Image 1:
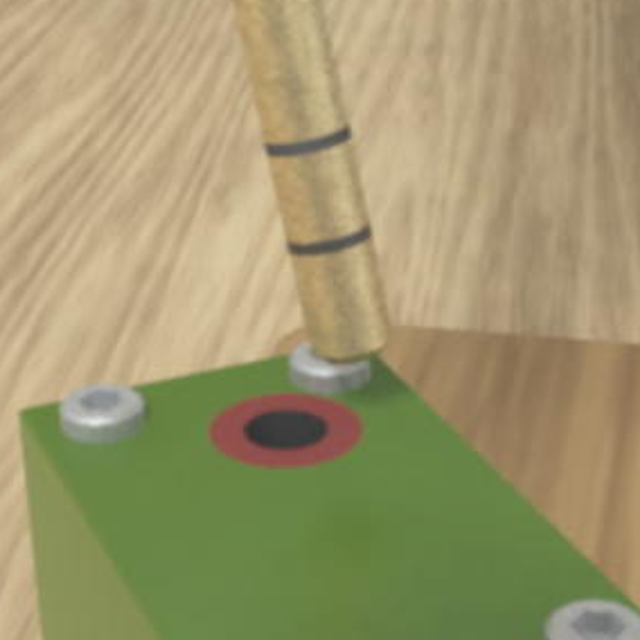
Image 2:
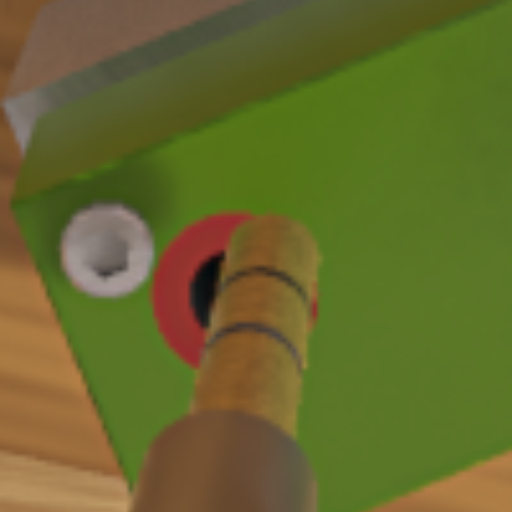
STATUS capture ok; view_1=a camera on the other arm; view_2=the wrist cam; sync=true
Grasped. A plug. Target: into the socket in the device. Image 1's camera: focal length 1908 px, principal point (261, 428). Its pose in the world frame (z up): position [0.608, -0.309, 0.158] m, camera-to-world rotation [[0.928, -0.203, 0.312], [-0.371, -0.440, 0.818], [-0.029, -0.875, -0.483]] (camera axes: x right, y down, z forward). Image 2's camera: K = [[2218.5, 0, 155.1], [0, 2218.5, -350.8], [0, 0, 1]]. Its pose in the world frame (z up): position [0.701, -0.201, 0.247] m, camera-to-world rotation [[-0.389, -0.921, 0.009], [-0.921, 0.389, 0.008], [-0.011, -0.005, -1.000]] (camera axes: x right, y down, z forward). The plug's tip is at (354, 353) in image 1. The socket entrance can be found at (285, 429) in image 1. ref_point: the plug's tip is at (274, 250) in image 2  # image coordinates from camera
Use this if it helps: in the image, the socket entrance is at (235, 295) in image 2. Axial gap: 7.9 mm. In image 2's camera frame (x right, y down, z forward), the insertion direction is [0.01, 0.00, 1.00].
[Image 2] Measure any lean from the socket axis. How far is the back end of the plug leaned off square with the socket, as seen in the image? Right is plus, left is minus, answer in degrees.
-9°
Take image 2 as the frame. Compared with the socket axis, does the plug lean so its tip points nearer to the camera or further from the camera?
Nearer
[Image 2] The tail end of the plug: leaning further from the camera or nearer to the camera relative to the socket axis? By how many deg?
10 degrees further
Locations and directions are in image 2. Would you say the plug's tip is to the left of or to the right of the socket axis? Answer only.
Right
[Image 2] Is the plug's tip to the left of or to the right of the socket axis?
Right
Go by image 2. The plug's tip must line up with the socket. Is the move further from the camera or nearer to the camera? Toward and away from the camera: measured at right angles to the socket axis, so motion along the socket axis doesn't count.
Further
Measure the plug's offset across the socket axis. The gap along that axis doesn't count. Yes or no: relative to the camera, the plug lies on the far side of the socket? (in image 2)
No
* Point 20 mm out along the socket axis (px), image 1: (279, 192)
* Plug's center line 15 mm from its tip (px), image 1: (313, 163)
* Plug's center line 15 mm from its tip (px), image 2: (253, 358)
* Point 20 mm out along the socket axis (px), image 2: (242, 385)
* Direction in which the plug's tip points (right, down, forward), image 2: [0.14, -0.19, 0.97]
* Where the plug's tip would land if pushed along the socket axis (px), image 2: (269, 221)
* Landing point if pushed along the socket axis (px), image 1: (354, 444)
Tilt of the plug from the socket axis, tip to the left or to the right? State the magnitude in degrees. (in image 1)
11 degrees right
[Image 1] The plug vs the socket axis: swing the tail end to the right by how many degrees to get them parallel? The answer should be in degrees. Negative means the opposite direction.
11
